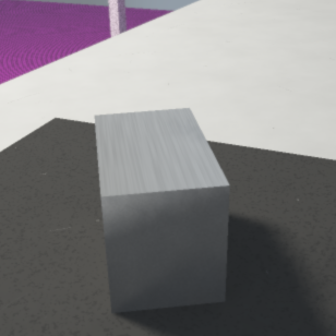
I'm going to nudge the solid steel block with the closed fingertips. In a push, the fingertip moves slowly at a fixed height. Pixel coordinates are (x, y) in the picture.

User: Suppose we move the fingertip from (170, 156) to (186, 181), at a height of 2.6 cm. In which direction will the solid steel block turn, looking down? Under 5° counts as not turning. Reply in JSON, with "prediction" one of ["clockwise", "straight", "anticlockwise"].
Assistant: {"prediction": "clockwise"}
